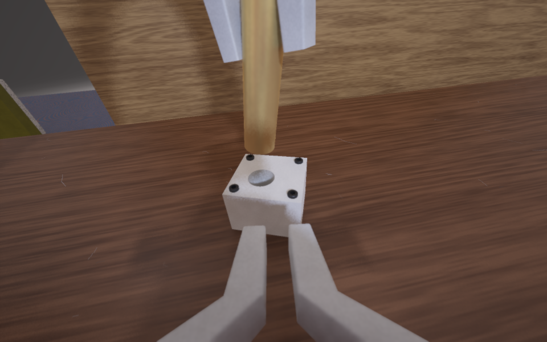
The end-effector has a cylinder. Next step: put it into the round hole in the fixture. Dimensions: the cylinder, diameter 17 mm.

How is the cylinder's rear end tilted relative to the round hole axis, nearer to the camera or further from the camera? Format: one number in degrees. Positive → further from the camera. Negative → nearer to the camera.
-4
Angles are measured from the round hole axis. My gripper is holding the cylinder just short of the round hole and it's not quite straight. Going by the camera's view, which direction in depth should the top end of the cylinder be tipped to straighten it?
Away from the camera
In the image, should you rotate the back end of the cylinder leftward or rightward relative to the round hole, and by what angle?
Leftward, 7°
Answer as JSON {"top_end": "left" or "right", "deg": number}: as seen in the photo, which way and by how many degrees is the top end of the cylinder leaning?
{"top_end": "right", "deg": 7}
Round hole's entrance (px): [261, 177]
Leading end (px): [259, 145]
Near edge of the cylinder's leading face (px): [260, 154]
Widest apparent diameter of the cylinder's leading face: 30 px
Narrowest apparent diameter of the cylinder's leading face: 17 px
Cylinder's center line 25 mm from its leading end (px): [261, 102]
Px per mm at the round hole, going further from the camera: 1.0
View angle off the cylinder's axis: 56°
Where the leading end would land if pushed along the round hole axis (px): [263, 178]
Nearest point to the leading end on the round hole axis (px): [257, 145]
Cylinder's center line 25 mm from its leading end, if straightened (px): [254, 101]
